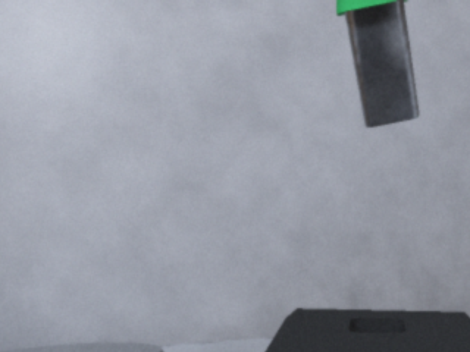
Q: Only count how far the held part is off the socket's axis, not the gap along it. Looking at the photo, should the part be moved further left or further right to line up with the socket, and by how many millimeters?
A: Further left, 1.5 mm
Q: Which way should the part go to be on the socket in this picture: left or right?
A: left
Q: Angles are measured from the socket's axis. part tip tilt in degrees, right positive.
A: 11
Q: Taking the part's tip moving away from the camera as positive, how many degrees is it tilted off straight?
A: 9°
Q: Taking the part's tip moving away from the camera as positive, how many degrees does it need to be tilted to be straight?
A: -9°
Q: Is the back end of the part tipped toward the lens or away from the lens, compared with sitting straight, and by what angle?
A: Toward the lens, 9°
